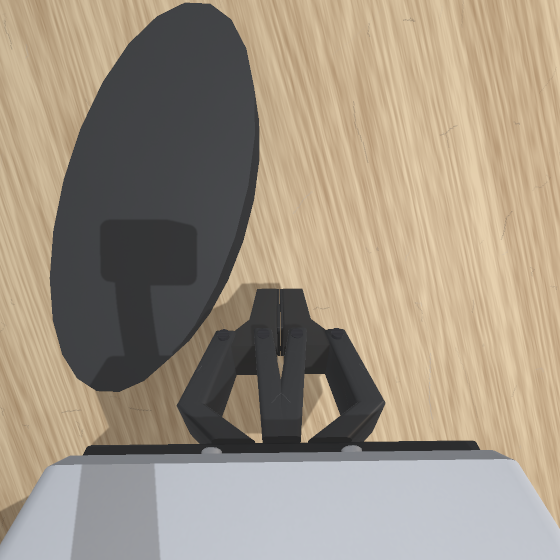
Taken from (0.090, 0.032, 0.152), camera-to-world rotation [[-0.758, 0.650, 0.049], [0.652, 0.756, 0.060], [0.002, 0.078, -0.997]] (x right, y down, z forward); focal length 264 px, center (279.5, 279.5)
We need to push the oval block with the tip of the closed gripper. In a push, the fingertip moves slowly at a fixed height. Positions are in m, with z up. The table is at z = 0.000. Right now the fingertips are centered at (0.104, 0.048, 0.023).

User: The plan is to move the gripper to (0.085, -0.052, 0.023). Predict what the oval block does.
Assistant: It slides, and turns counterclockwise by about 30° (seen from above).

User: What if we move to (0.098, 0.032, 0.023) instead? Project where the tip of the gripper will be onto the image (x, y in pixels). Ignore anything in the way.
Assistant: (266, 269)

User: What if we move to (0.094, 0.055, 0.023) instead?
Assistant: (303, 300)

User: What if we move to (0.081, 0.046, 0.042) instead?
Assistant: (319, 270)

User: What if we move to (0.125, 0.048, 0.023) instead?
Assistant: (247, 330)
